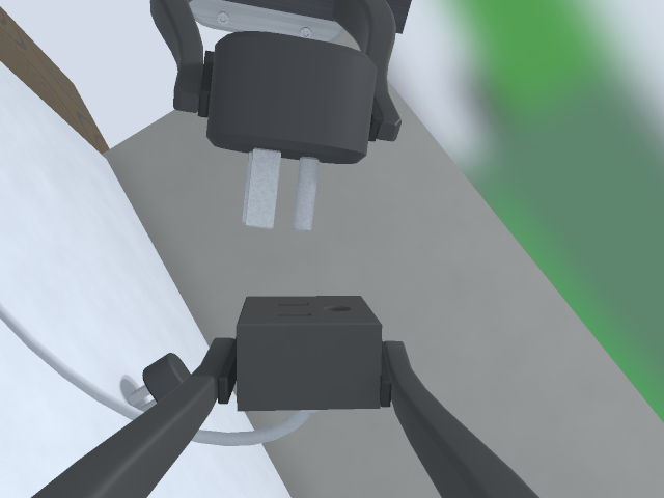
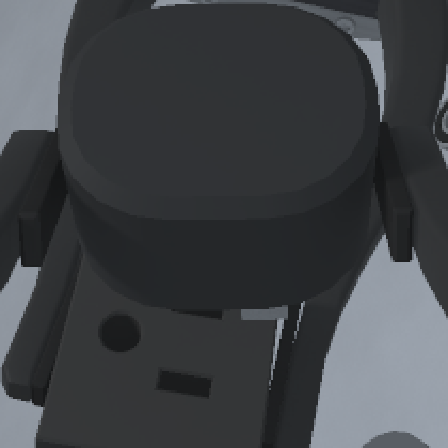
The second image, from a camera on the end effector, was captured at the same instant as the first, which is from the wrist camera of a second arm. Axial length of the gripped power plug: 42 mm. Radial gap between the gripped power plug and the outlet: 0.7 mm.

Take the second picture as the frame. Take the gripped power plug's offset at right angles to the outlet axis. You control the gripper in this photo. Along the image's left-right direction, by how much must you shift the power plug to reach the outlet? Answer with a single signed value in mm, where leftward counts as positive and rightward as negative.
+8.8 mm
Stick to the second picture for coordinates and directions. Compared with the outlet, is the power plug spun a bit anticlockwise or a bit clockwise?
anticlockwise
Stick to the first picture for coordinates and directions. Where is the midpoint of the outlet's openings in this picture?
(313, 308)
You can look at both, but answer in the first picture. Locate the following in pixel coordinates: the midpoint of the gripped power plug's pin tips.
(277, 228)
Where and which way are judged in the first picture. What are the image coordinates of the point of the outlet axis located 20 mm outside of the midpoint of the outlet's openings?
(313, 228)
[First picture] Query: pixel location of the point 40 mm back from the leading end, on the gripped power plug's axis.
(296, 59)
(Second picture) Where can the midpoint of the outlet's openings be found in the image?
(159, 337)
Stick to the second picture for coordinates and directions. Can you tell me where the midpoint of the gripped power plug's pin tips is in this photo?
(227, 274)
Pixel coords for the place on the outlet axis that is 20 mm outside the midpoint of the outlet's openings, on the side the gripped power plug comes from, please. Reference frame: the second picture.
(165, 270)
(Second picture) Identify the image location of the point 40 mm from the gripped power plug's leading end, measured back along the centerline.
(219, 101)
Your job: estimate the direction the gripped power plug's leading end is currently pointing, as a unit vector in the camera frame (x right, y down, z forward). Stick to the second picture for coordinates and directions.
[0.00, 0.70, 0.71]
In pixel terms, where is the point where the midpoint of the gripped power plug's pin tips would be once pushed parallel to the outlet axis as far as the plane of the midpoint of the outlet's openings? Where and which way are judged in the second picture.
(217, 341)
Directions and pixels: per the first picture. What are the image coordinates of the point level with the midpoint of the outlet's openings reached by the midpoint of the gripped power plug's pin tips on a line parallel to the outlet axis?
(277, 309)
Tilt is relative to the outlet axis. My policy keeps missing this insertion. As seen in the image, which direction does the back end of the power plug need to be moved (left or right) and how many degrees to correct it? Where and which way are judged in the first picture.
Left, 6 degrees
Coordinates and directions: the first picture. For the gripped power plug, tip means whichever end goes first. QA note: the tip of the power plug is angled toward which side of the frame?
Left
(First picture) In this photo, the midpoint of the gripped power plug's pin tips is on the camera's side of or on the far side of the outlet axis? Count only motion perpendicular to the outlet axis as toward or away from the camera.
Camera's side
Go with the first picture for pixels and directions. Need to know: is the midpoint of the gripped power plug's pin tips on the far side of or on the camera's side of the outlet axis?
Camera's side
